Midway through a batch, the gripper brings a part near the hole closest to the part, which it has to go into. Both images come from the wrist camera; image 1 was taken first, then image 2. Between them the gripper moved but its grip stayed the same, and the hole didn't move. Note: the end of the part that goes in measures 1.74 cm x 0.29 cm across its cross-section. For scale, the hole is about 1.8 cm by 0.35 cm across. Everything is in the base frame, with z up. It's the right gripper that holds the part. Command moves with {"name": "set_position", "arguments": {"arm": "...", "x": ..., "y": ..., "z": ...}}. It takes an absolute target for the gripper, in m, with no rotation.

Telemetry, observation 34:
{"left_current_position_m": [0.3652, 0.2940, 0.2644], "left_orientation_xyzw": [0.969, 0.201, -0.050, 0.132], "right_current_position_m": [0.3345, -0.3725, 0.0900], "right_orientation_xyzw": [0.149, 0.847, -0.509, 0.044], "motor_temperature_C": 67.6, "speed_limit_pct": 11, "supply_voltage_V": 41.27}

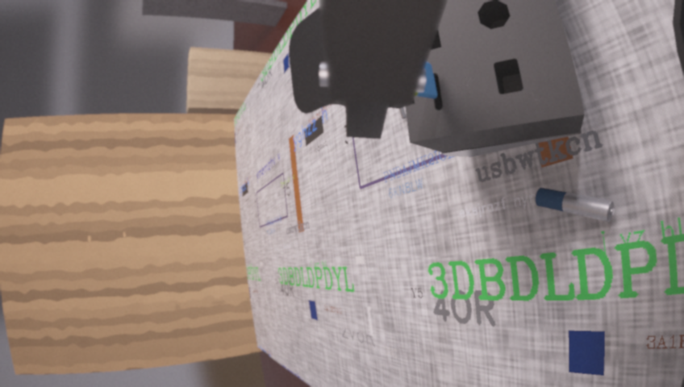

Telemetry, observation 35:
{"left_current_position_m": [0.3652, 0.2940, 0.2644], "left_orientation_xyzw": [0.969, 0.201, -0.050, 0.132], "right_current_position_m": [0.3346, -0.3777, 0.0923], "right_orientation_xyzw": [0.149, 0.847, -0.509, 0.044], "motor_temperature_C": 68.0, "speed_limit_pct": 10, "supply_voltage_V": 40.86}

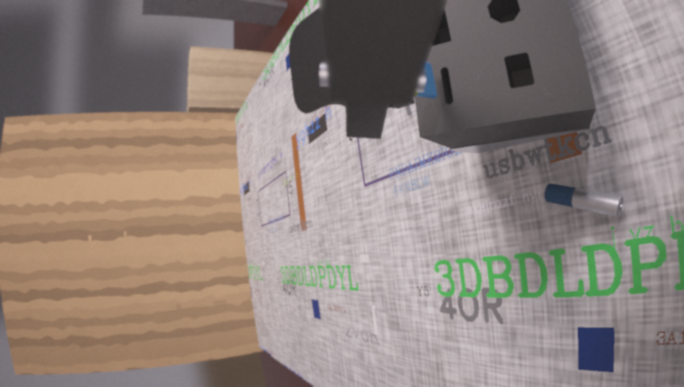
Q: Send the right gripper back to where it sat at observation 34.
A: {"name": "set_position", "arguments": {"arm": "right", "x": 0.3345, "y": -0.3725, "z": 0.0900}}
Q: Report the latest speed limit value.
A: 10%
